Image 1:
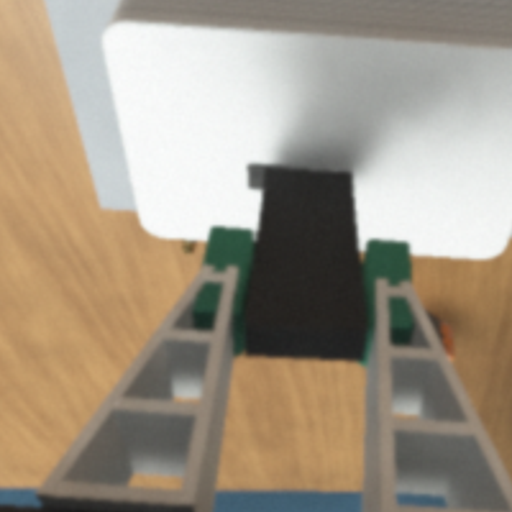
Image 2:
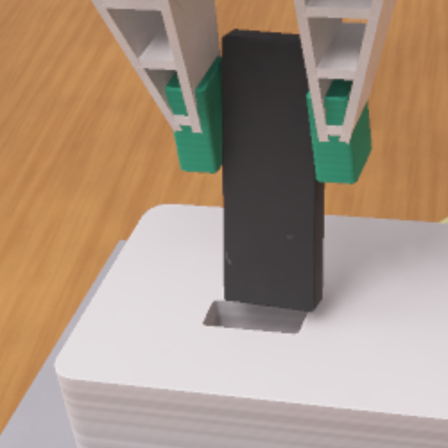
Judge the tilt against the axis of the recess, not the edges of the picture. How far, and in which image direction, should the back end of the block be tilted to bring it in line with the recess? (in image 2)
8.4° to the left
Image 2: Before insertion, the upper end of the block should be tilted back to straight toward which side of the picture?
Left
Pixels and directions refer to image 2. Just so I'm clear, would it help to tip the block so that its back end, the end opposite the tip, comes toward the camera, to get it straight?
Yes
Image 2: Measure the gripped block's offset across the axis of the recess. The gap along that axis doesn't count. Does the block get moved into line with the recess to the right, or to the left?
left
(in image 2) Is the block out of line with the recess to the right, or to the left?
right
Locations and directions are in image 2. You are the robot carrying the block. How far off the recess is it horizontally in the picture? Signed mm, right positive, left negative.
+5 mm
